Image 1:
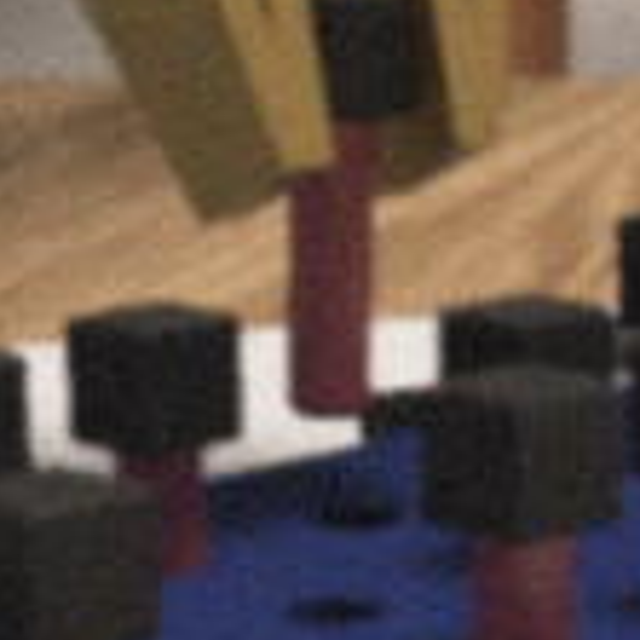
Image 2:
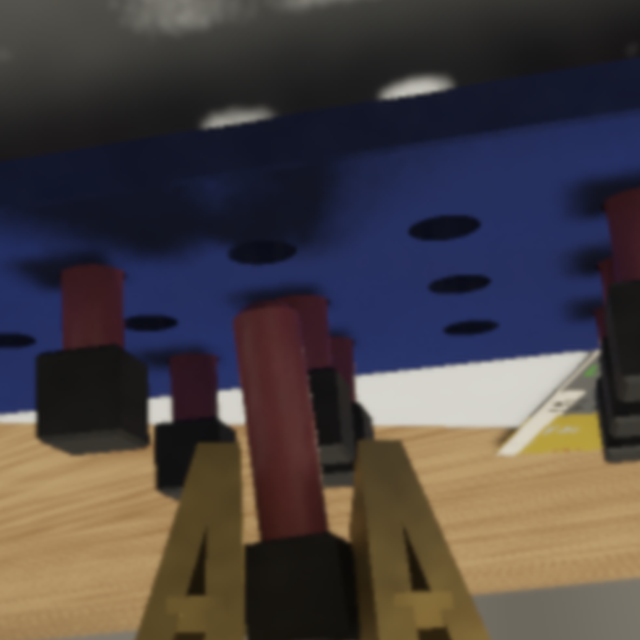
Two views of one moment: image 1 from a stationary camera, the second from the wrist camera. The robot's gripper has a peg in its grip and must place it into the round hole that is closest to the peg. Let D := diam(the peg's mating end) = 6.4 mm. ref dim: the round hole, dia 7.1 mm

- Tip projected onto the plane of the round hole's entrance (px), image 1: (330, 509)
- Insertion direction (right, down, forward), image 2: [-0.05, -0.95, 0.31]
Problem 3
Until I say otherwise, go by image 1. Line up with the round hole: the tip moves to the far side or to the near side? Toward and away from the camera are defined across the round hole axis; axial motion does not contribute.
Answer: Near side
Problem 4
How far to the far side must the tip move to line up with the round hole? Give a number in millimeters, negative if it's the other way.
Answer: -3.3
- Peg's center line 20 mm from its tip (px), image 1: (333, 147)
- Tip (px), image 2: (264, 307)
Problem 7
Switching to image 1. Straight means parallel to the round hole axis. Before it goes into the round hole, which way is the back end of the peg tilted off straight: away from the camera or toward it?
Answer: The back end is tilted 2.2° away from the camera.
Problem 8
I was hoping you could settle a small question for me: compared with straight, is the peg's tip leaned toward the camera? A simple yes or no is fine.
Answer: Yes
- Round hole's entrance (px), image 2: (262, 253)
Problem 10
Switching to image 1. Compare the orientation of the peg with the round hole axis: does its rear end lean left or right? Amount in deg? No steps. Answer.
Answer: 3.4° right
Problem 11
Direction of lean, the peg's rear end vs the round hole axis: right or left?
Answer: Right
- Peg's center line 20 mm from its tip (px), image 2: (291, 515)
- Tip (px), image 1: (327, 416)
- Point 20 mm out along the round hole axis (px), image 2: (273, 448)
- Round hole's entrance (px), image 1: (357, 518)
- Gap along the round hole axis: 7.0 mm
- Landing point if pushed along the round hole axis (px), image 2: (260, 239)
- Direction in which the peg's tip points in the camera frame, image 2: [-0.12, -0.94, 0.32]
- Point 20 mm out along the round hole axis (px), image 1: (348, 250)
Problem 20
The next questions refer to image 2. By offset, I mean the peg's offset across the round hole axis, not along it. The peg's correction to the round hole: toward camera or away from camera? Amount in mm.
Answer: Away from camera, 3.9 mm.
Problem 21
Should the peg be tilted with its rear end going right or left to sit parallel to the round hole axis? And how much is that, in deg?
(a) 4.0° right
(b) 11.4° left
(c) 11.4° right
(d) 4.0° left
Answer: d
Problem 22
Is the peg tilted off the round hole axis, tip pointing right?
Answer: No
